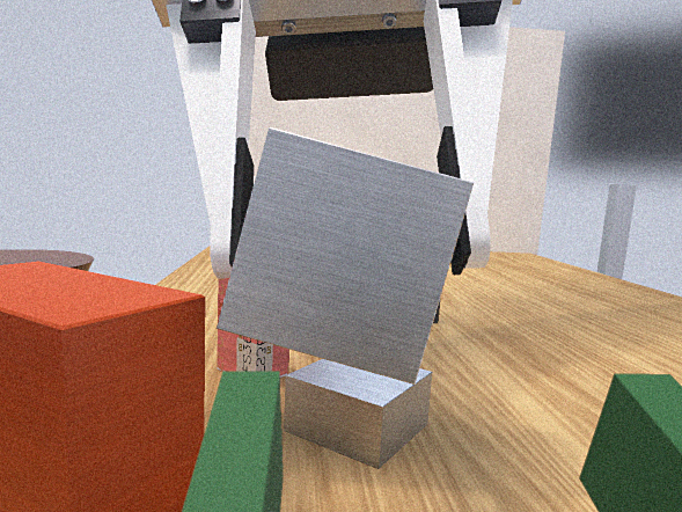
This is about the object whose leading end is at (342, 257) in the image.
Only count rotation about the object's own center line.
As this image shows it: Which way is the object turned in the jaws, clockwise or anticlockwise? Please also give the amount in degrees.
18° clockwise
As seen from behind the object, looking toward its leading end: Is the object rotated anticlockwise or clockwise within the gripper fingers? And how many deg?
18° anticlockwise
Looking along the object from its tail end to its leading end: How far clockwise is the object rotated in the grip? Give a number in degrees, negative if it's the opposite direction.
-18
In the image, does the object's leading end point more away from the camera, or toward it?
Toward
